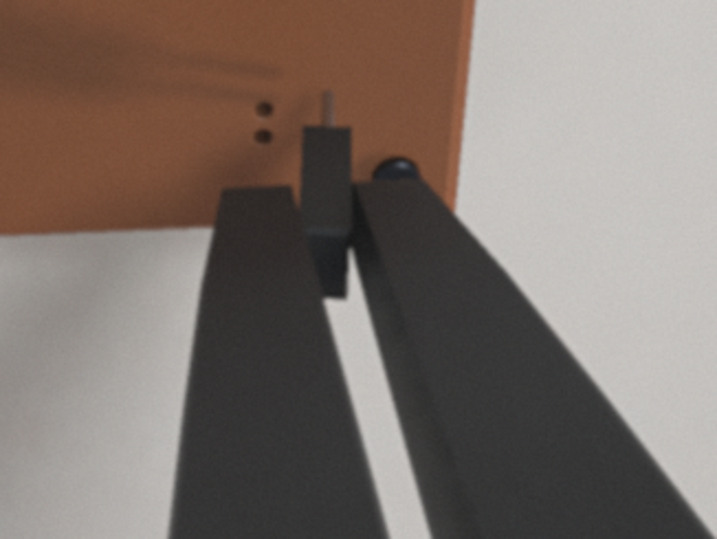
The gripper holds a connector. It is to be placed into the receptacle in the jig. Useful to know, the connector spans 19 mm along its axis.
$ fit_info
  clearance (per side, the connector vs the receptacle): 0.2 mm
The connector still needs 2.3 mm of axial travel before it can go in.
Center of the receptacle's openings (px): (263, 124)
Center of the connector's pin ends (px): (327, 109)
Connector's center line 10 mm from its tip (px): (325, 185)
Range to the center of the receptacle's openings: 13.2 cm
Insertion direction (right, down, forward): [-0.03, -0.52, 0.85]
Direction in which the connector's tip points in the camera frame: [0.12, -0.53, 0.84]
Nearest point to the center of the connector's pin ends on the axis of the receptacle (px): (266, 140)
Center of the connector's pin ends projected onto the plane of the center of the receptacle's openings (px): (323, 93)

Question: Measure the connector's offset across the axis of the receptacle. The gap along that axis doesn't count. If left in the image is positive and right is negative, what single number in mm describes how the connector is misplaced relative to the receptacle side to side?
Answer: -5.1 mm

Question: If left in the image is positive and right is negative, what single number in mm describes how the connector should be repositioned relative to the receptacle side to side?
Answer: +5.1 mm

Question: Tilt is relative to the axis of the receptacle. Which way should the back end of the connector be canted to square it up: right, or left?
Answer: It should be canted right.

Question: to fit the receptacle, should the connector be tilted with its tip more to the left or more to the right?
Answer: left

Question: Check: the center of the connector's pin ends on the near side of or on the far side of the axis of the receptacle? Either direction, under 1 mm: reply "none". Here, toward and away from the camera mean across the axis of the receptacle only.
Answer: Near side

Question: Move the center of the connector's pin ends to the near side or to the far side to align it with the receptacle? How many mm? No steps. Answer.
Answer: 1.7 mm to the far side
